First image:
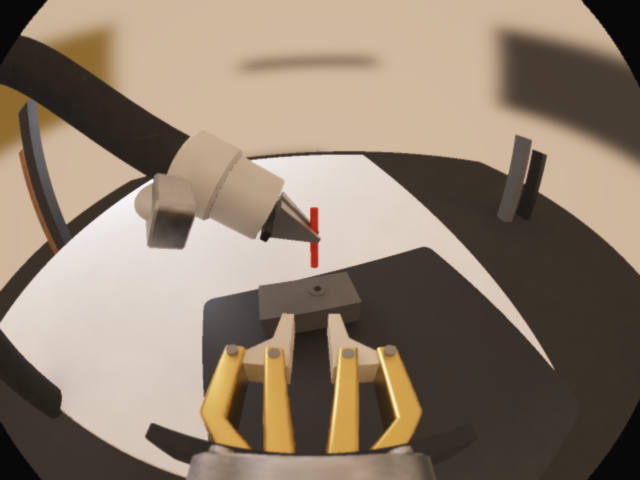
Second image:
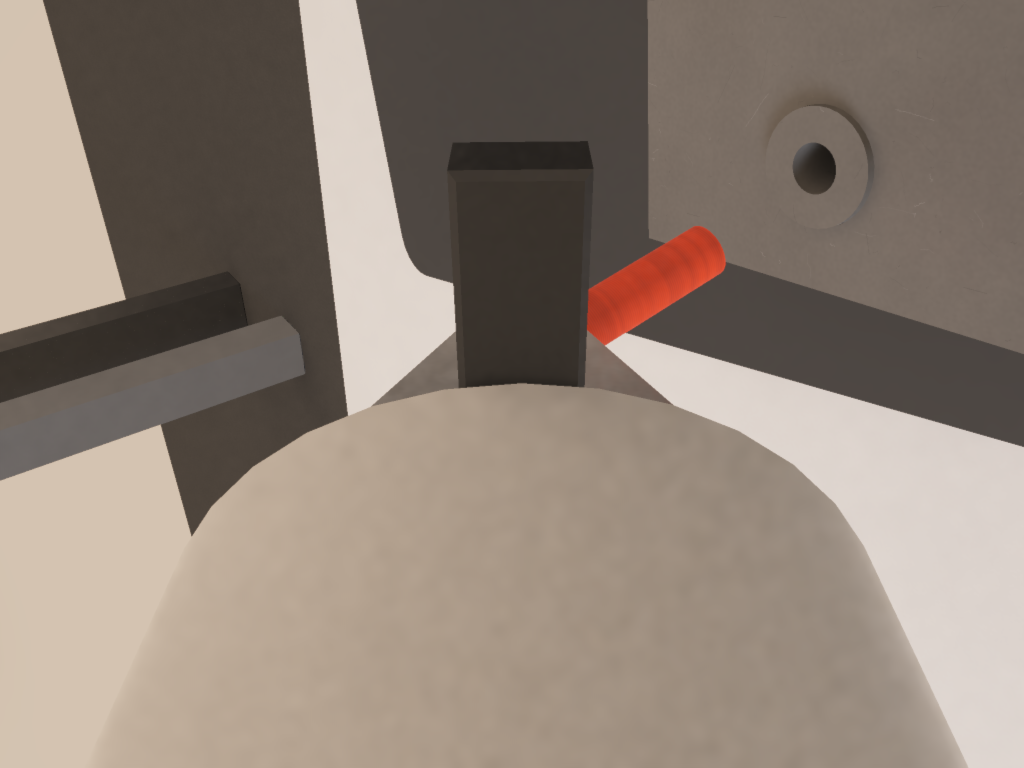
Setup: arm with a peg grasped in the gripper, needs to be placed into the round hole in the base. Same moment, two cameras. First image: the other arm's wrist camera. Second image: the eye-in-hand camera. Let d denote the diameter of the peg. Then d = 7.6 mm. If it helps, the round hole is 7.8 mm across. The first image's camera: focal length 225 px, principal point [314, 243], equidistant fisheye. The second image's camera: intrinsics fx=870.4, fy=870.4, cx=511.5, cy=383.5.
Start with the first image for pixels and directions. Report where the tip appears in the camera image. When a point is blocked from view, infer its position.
[314, 266]
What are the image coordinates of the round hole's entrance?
[317, 288]
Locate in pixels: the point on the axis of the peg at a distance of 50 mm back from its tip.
[314, 215]
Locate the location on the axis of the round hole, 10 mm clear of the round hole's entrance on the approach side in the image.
[317, 281]
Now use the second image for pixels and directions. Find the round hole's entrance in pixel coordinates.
[813, 168]
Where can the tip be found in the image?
[706, 250]
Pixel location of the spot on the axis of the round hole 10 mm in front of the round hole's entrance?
[770, 183]
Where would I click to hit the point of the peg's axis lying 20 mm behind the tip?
[594, 318]
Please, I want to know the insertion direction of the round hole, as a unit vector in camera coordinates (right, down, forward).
[0.81, -0.33, 0.49]
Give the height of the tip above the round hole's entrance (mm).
24.1 mm
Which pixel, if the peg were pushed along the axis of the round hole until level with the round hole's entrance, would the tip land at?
[815, 210]
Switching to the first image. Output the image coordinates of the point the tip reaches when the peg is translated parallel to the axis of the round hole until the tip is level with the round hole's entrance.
[315, 284]
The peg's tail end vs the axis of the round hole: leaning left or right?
Right
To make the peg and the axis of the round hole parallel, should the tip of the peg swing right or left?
Right
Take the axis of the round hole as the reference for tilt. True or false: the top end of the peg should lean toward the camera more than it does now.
True
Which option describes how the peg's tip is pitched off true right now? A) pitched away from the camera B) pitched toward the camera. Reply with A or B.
B
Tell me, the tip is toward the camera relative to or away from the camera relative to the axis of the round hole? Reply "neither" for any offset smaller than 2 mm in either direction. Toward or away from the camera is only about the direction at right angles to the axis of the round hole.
Away
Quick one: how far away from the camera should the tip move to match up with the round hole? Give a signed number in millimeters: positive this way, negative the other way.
-6.0
